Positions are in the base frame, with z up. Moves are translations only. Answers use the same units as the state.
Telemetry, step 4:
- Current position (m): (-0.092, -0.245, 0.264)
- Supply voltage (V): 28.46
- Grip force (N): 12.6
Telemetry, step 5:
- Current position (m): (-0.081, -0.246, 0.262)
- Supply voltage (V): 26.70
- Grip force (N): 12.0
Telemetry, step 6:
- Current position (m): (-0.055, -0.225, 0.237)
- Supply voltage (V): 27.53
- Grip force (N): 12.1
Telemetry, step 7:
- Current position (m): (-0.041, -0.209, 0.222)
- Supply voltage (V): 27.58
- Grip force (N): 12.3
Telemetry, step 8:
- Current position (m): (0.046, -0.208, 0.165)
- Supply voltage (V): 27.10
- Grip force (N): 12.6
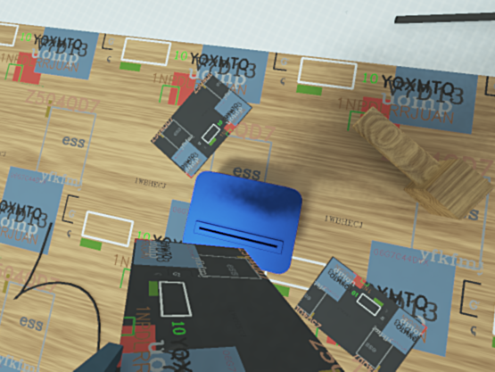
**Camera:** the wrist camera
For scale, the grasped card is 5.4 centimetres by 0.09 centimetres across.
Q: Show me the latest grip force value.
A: 12.6 N

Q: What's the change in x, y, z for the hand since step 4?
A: (0.138, 0.037, -0.099)

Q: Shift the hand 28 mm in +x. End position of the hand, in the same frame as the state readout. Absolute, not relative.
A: (0.074, -0.208, 0.165)
